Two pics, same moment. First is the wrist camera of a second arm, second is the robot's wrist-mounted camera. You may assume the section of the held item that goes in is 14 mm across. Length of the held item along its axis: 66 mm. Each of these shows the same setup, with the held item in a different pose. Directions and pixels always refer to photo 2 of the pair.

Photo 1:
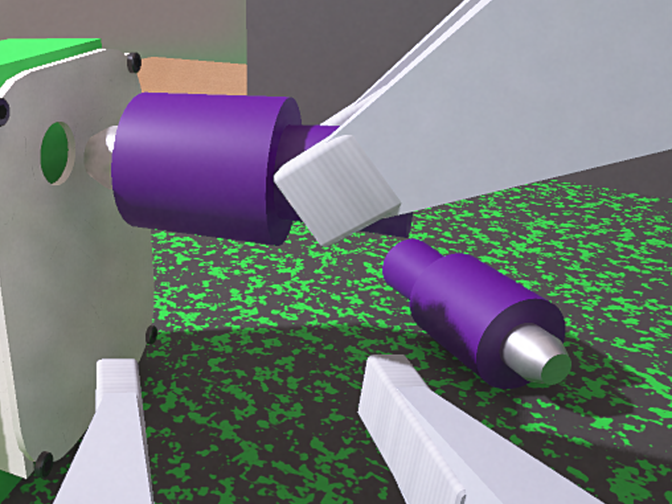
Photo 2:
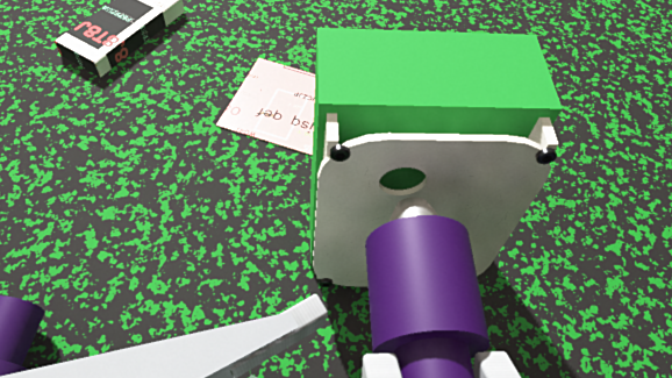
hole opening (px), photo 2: (402, 181)
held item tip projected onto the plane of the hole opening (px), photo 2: (408, 182)

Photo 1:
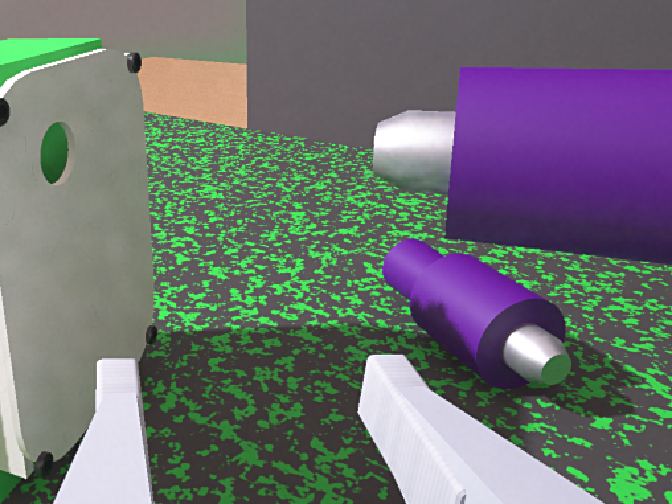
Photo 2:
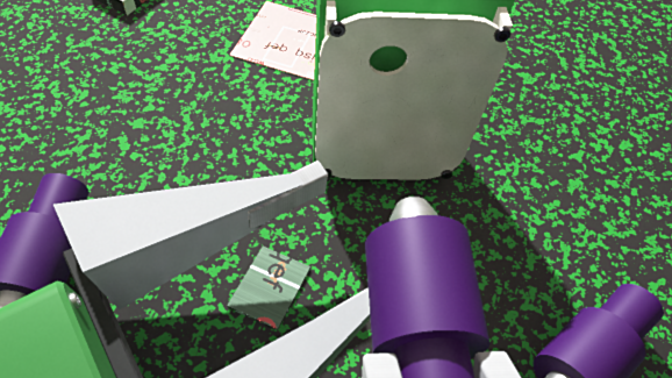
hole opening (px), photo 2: (388, 61)
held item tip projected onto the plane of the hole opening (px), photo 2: (391, 48)
